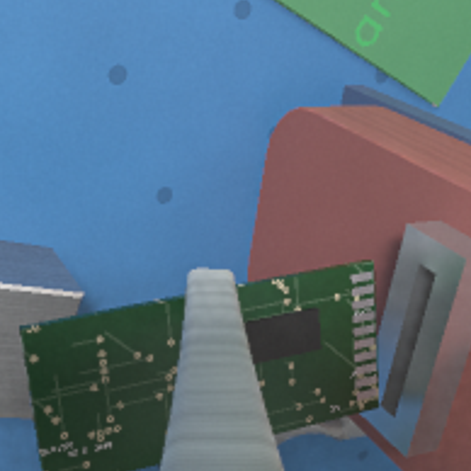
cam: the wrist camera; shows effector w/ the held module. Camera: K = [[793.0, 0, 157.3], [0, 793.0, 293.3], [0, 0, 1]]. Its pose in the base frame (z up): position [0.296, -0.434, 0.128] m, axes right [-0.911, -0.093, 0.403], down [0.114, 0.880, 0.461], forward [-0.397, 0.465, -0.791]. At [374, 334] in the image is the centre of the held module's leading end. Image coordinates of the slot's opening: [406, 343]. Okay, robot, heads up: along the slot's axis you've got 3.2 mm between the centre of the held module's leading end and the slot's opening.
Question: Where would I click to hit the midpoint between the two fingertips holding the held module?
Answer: [207, 370]

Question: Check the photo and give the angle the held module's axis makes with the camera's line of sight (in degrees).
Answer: 59°

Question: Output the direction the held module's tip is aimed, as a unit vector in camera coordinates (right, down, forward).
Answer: [0.94, -0.18, 0.29]

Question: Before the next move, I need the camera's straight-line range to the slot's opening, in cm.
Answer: 12.2 cm

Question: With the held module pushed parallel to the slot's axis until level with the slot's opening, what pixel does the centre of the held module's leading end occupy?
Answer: [391, 331]

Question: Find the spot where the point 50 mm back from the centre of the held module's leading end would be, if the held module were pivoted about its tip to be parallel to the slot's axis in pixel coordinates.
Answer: [48, 389]

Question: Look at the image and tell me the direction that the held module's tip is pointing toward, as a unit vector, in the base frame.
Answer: [-0.99, -0.11, 0.06]

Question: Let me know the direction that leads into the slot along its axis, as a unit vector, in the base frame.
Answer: [-1.00, 0.00, 0.00]

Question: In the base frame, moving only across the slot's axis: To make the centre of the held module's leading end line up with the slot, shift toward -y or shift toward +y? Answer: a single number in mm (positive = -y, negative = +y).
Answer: 0

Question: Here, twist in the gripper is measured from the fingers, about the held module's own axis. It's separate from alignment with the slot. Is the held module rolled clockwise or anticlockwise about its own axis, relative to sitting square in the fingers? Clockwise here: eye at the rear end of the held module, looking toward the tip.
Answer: anticlockwise

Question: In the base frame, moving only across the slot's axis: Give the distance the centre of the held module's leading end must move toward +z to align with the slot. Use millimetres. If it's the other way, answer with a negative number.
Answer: +3

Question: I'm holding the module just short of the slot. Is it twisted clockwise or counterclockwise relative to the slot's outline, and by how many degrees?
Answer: Counterclockwise, 17 degrees.

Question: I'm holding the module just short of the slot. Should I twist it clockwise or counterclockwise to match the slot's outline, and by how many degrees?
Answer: Clockwise, 17 degrees.

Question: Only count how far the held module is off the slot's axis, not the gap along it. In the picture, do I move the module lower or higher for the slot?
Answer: Move it lower in the picture.

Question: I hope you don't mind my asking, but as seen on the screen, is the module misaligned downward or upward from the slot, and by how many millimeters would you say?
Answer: Upward, 2 mm

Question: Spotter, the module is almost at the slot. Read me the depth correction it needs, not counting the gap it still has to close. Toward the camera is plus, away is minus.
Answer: +3 mm

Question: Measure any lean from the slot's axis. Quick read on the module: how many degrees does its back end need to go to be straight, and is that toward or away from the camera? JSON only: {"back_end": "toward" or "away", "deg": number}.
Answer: {"back_end": "toward", "deg": 7}

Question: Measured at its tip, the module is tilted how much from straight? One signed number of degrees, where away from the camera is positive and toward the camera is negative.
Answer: -7°
